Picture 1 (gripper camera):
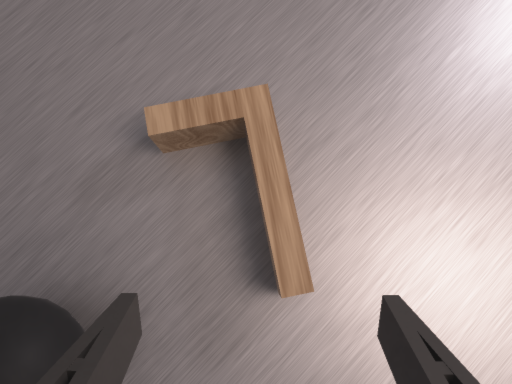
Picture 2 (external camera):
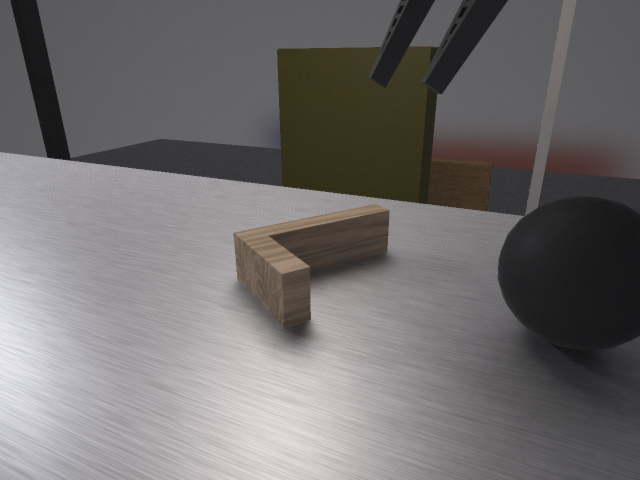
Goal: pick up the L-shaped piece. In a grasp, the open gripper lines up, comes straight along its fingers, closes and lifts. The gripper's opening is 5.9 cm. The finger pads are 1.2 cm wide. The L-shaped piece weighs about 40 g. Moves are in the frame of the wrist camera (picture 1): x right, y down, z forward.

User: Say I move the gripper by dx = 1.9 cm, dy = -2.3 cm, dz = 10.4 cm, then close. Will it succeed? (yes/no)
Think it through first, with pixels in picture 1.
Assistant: Open fingertips: [237, 206] and [350, 206]
Their height above the table: 1.0 cm
Way in: clear.
The fingers overlap it by 2.6 cm from their tips.
Width at the pads: 2.1 cm
Once gripped, the pads press on it head-on.
Weight: about 40 g
Center of mass: [248, 169]
The pads can hold that.
Answer: yes
